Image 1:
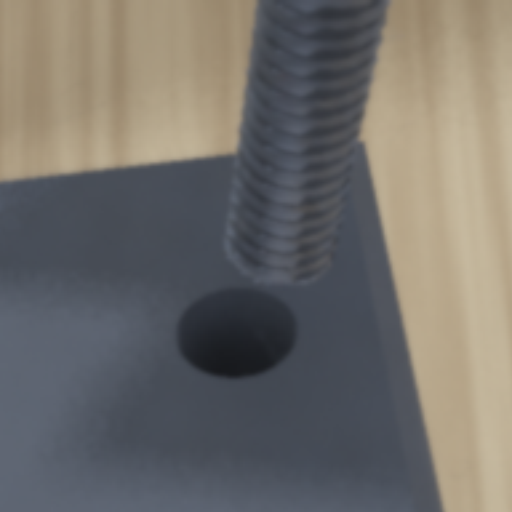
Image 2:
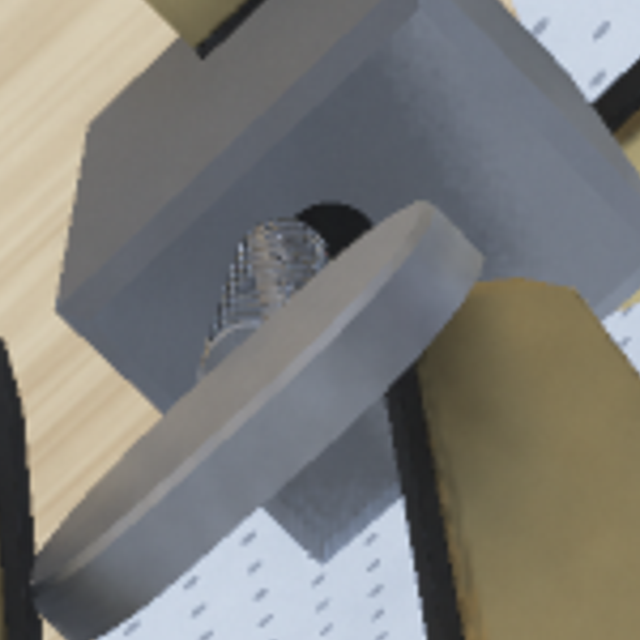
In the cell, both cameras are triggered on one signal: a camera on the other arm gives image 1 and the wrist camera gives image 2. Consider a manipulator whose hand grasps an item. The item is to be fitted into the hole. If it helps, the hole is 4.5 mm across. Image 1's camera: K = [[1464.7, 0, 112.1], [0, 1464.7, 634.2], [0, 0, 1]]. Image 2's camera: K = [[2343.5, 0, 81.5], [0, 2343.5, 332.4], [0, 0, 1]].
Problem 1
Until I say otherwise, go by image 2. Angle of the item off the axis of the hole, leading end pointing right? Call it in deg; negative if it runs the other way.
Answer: 3

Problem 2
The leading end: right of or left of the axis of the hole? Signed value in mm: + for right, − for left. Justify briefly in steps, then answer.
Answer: Leading end at x=283, y=262, hole at x=329, y=252
Gap along the axis ≈ 2.5 mm
Pushed straight in, it lands at x=281, y=245
Its miss has a component of 47.0 px left
Scale that way ≈ 23.2 px/mm
Offset = 47.0 / 23.2 = 2.0 mm
So: -2.0

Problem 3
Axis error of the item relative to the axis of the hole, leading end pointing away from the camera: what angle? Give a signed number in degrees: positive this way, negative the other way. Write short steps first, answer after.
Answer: Leading end at x=283, y=262
30 mm back along its center line: x=239, y=446
If it were straight, that would be at x=318, y=554
The difference has a component of 115.0 px towards the camera
At about 30.77 px/mm, that's 115.0 / 30.77 = 3.7 mm
Its rear end leans asin(3.7 / 30) = 7° that way, so its leading end points away from the camera
So: 7

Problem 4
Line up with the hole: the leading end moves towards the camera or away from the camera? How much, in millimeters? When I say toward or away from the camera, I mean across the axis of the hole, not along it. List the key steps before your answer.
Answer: Image 2: leading end at x=283, y=262, hole at x=329, y=252
Image 1: leading end at x=278, y=250, hole at x=236, y=331
Let g be the gap along the axis, d the offset away from image 2's camera, and s the offset to the right in image 2
s ≈ -2.0 mm
In image 2 it looks 0.1 mm out along the axis: 0.3 g + 0.95 d + 0.03 s = 0.1
In image 1 it looks 2.7 mm out along the axis: 0.69 g + 0.38 d - 0.62 s = 2.7
Solving: g = 2.4 mm, d = -0.6 mm
So: 0.6 mm away
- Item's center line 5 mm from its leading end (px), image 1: x=298, y=137
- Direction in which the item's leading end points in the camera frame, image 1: [-0.03, 0.51, 0.86]
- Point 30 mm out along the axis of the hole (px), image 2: x=382, y=530
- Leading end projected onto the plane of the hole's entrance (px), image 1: x=278, y=301
